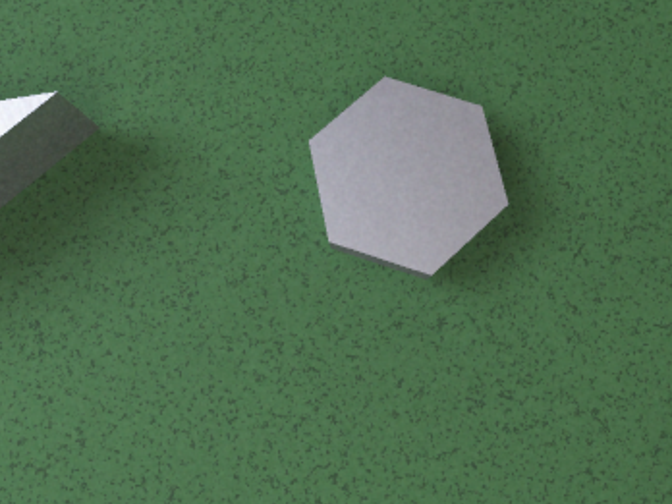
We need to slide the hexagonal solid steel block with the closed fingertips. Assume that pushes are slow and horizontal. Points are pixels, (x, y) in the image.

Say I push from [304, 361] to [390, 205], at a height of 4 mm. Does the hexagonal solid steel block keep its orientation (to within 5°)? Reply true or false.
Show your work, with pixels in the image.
In the image, it goes mostly up.
The center of mass is at [405, 177].
The push's line passes through the center of mass.
Pushing up, through the center of mass, slides it with almost no turn.
Answer: true
